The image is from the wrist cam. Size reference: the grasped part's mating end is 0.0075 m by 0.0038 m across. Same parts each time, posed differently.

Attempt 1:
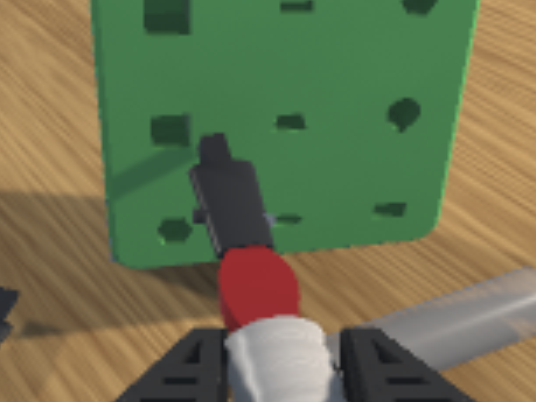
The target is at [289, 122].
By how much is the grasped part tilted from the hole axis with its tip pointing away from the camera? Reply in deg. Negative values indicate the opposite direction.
0

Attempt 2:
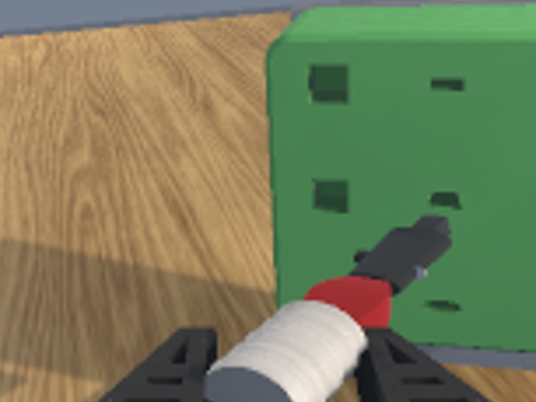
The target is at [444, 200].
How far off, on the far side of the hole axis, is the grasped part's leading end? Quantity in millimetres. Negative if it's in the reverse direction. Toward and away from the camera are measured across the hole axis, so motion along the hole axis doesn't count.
1.2
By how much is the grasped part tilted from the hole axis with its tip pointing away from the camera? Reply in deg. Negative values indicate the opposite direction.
4

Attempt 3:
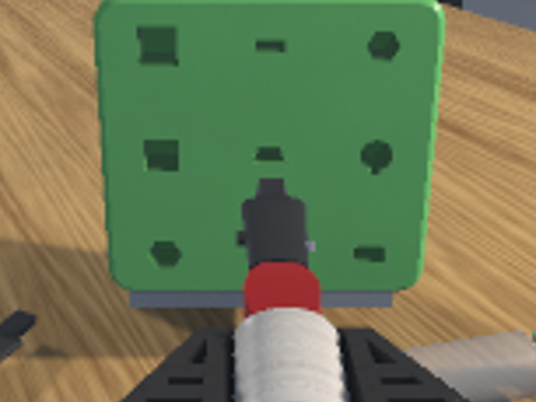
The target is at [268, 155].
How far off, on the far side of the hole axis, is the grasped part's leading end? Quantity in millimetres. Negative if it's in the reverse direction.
0.0
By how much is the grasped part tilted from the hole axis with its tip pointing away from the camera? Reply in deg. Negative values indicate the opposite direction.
0

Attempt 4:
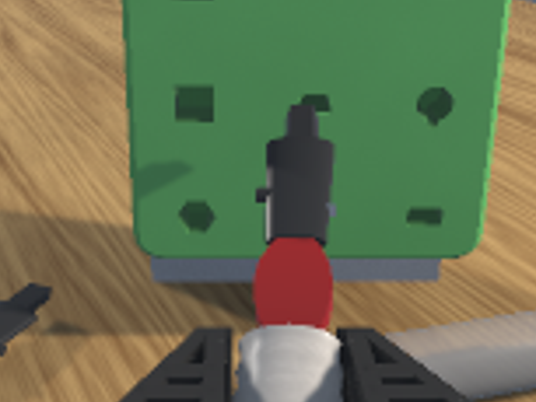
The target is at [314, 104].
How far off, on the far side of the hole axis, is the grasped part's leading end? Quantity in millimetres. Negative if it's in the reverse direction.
-0.8
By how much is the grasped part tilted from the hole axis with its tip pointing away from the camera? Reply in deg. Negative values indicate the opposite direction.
-17

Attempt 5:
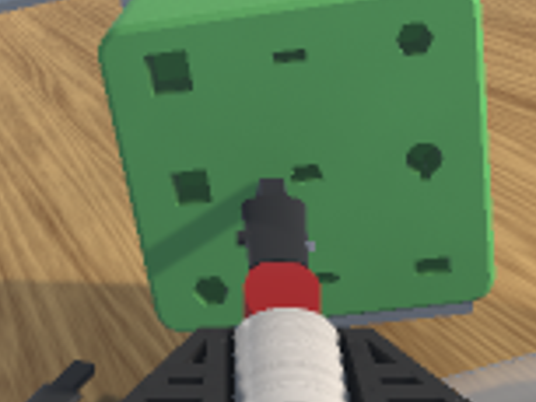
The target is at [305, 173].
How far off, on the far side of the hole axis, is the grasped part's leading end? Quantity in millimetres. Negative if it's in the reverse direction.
2.6
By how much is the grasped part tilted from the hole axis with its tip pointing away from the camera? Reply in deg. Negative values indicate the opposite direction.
0
